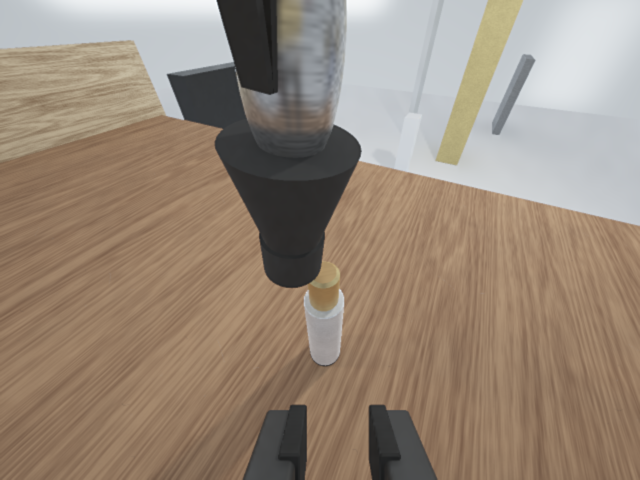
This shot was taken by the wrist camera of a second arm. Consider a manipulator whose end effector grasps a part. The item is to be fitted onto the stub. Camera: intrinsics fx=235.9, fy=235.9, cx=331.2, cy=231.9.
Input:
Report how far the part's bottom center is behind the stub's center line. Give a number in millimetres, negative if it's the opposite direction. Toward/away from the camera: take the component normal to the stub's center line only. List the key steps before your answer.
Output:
Bottom at (293, 263), stub at (323, 272)
Gap along the axis ≈ 13.2 mm
Pushed straight on, it lands at (295, 278)
Its miss has a component of 3.6 px toward the viewer
Scale that way ≈ 1.42 px/mm
Offset = 3.6 / 1.42 = 2.5 mm
=> -2.5
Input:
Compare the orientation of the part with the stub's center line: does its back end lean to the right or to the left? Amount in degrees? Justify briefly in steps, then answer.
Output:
Bottom at (293, 263)
50 mm back along its center line: (292, 182)
If it were straight, that would be at (279, 179)
The difference has a component of 12.4 px to the right
At about 2.69 px/mm, that's 12.4 / 2.69 = 4.6 mm
Its back end leans asin(4.6 / 50) = 5° that way, so its bottom points to the left
=> 5° right
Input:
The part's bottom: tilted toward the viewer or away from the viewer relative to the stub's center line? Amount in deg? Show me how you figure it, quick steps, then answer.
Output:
If it were straight, the part would be seen about 40° from end-on
It's seen about 37° from end-on
Its back end leans 40 - 37 = 3° toward the viewer, so its bottom points away from the viewer
=> 3° away
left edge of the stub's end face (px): (310, 273)
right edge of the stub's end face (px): (336, 270)
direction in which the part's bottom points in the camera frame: [-0.11, 0.70, 0.70]
